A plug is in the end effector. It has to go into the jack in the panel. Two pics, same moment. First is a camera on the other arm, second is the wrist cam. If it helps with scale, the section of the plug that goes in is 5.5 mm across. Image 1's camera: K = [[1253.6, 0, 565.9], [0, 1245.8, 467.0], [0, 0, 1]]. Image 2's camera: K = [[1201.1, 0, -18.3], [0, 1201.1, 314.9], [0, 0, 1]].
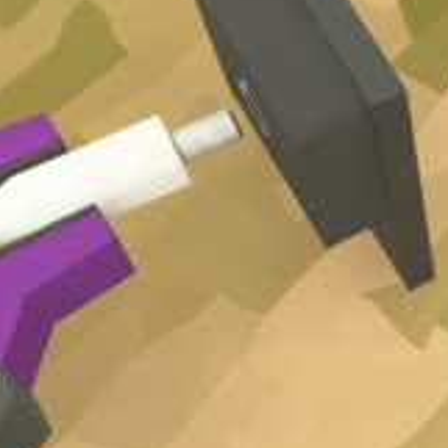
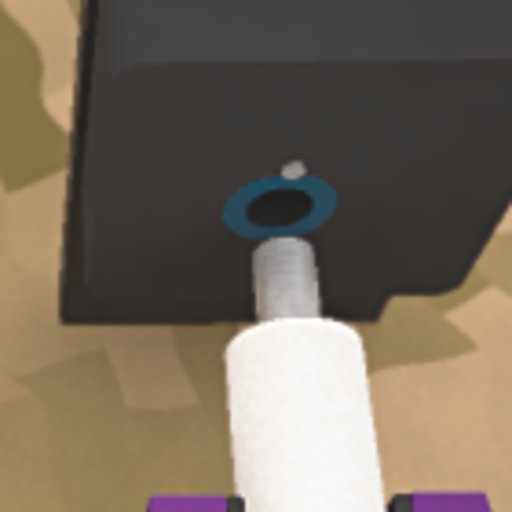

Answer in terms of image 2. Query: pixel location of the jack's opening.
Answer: (279, 208)

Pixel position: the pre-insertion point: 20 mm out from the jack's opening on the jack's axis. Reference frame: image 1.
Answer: (140, 161)

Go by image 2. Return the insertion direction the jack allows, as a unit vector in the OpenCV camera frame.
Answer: [-0.01, -0.85, 0.52]

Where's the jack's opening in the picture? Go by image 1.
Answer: (253, 108)

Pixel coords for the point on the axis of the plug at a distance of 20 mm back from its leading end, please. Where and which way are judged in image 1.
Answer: (122, 172)

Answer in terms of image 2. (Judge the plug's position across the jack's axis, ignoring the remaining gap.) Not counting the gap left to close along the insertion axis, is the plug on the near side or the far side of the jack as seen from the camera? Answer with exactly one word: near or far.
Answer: far

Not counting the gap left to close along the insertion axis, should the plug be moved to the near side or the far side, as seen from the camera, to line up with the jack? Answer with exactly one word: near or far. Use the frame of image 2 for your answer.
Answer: near

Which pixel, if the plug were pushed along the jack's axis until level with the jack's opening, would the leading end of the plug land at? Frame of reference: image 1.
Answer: (255, 114)

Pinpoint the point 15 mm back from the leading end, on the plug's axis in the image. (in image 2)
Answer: (297, 392)

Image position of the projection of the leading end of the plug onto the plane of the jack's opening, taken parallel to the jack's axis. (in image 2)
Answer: (276, 218)

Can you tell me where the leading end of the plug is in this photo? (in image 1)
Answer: (237, 122)

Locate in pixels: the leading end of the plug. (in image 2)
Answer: (281, 247)

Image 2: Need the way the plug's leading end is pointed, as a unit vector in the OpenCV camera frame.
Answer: [0.04, -0.86, 0.52]

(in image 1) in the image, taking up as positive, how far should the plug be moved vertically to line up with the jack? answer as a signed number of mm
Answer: +1.0 mm

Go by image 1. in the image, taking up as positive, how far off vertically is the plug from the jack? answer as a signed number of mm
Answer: -1.0 mm

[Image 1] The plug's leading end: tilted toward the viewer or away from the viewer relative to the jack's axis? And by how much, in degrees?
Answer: 2 degrees toward
